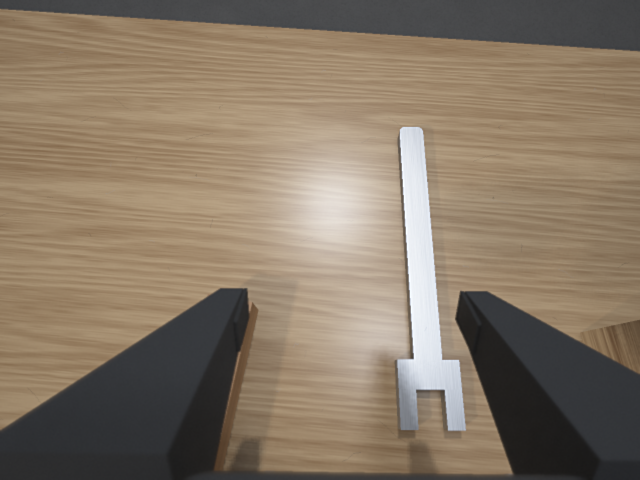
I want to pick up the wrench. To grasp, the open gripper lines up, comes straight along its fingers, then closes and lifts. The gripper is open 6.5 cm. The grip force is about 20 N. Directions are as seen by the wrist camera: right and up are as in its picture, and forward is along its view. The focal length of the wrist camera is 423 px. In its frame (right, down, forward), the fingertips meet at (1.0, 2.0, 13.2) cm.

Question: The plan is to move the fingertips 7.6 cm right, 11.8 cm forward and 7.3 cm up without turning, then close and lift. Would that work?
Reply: No.

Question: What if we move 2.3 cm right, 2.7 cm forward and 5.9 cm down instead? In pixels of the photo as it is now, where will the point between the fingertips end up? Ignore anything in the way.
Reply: (409, 450)

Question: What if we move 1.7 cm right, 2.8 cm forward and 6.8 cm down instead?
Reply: (392, 473)

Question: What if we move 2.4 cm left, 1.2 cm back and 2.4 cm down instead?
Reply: (271, 395)

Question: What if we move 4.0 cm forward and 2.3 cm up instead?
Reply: (345, 232)

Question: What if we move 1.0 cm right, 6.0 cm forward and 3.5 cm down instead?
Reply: (365, 360)

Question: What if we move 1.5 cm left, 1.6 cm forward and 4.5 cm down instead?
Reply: (307, 424)

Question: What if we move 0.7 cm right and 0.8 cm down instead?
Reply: (375, 328)

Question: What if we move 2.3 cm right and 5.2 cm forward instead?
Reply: (397, 285)
